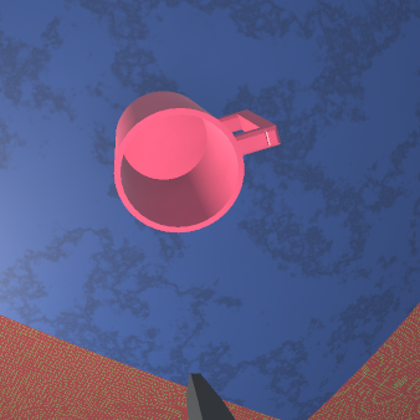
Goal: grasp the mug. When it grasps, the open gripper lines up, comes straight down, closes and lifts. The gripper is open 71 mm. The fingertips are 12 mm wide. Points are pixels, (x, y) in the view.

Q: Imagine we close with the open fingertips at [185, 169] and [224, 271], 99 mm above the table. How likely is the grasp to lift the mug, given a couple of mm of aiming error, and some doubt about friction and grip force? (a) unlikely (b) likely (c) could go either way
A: a
